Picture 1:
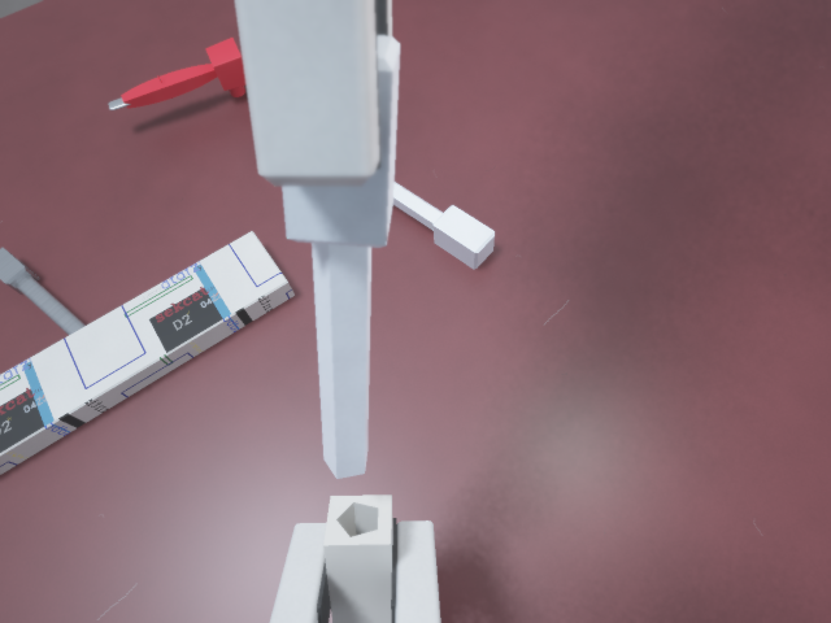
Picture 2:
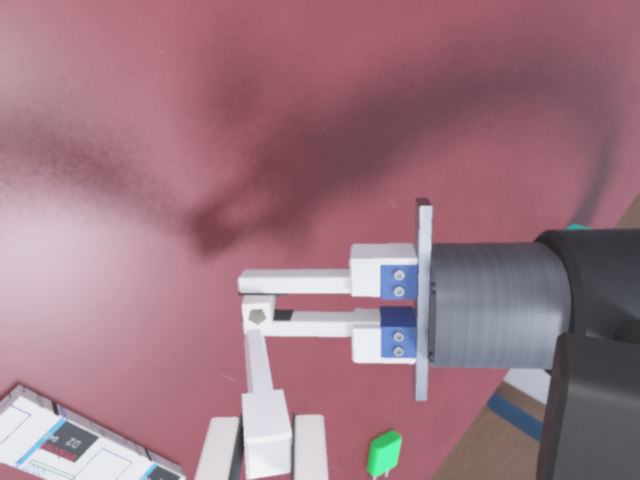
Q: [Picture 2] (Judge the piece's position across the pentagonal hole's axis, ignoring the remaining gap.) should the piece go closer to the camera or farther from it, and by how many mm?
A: closer to the camera, 1.5 mm
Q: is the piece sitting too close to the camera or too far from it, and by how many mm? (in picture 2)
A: too far from the camera, 1.5 mm
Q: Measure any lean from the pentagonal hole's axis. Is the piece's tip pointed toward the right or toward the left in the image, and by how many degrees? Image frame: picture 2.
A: Toward the left, 8°
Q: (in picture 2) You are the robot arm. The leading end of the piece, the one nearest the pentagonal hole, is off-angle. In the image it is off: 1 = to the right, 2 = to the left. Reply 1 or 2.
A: 2
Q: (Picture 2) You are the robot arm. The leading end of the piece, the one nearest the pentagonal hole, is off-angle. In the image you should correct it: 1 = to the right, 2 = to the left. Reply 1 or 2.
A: 1
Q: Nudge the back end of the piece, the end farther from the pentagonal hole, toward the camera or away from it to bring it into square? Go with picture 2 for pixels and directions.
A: Away from it
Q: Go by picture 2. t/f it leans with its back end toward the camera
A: true
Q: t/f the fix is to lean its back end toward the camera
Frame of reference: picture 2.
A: false
